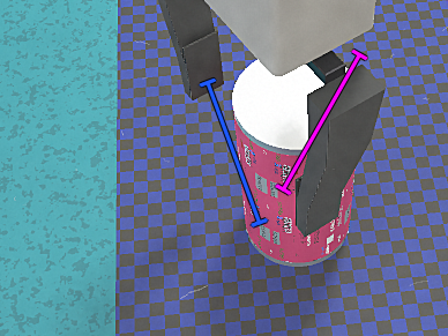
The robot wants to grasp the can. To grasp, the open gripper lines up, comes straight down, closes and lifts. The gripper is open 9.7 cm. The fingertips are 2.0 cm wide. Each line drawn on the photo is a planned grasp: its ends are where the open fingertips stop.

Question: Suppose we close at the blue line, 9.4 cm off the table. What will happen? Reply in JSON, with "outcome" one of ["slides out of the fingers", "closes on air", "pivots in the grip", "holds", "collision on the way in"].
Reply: {"outcome": "slides out of the fingers"}
